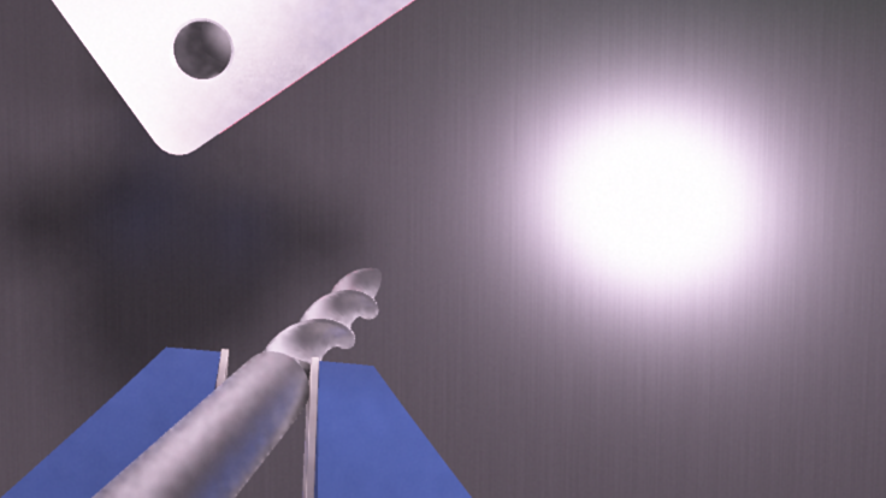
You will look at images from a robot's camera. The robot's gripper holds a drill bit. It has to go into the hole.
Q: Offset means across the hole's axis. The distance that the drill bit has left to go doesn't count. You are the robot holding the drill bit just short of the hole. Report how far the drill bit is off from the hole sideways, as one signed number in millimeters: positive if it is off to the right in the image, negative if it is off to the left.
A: +22.8 mm

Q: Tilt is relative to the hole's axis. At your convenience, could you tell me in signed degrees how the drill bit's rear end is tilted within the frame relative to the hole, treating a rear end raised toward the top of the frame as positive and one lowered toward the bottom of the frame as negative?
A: +9°

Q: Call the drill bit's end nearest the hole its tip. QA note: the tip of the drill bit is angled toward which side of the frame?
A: Right

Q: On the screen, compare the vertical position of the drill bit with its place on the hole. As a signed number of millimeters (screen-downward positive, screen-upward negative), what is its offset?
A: +30.5 mm

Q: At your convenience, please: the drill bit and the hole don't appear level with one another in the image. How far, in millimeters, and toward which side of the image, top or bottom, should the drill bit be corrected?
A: Toward the top, 30.5 mm
